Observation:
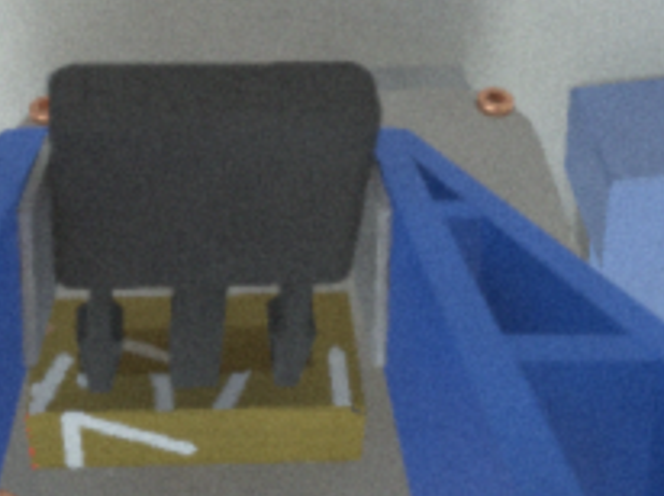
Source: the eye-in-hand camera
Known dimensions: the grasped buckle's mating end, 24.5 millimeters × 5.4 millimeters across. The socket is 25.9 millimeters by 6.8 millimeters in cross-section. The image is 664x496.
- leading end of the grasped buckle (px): [192, 368]
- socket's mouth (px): [195, 349]
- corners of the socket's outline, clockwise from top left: [79, 328], [309, 323], [314, 371], [76, 376]
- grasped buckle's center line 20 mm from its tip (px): [202, 246]
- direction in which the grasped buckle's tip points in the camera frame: [-0.06, 0.75, 0.66]
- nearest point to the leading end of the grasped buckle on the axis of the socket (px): [194, 333]
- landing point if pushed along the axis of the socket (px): [192, 385]
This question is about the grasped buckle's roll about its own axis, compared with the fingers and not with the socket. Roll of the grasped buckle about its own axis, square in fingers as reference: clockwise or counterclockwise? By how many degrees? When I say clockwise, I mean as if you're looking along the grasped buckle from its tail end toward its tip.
5 deg counterclockwise
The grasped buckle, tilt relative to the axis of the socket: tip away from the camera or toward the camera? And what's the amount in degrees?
5 deg away
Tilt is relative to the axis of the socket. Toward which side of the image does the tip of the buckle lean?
Left
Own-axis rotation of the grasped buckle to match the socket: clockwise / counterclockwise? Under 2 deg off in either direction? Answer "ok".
clockwise
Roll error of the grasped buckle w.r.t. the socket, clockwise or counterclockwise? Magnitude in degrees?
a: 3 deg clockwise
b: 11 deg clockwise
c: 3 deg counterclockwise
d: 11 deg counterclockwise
c
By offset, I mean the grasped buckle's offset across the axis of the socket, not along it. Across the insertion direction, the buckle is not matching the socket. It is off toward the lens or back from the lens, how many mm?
Toward the lens, 5 mm.
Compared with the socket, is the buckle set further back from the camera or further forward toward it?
Further forward
